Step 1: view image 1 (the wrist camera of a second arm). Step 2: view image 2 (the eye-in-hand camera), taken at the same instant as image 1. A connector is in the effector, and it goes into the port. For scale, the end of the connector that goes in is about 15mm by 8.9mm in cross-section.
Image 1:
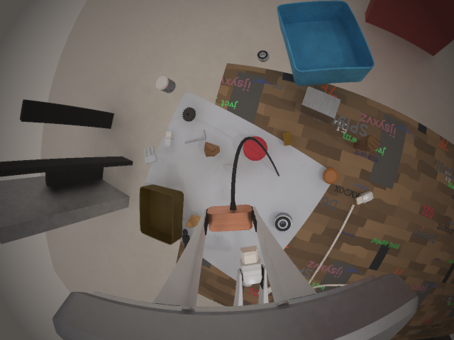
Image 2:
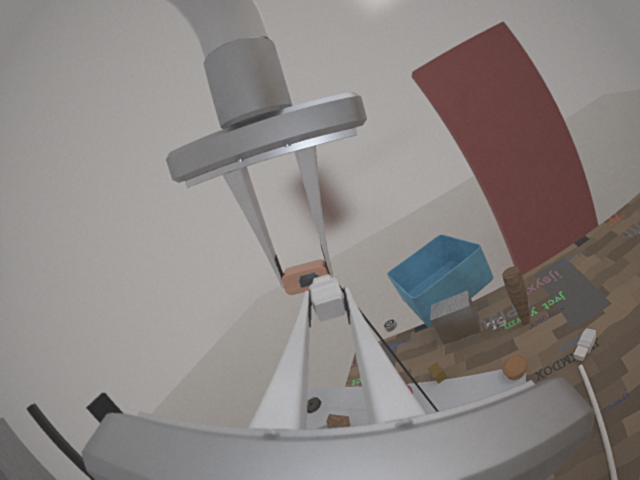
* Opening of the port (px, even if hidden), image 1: [234, 226]
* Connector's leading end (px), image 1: [248, 249]
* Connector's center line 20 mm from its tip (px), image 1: [250, 265]
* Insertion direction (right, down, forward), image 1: [-0.06, -0.99, -0.16]
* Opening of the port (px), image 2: [309, 279]
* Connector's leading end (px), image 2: [322, 281]
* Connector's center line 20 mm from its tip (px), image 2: [326, 294]
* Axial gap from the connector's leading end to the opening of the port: 21.5 mm
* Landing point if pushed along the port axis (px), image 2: [322, 270]
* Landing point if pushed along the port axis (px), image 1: [248, 228]
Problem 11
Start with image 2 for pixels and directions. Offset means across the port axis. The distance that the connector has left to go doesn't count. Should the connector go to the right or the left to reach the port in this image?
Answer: The left
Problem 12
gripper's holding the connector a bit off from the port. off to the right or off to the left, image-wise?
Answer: to the right
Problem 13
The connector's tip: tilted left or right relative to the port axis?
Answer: Left
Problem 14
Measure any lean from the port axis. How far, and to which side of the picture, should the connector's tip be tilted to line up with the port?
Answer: 5° to the right
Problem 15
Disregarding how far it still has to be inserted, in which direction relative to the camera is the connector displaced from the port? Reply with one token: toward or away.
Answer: toward
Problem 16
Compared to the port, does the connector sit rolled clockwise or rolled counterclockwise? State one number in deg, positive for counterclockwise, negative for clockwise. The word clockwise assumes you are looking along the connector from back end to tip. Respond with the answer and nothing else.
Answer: 0
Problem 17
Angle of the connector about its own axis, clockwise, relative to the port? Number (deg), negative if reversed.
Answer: 0
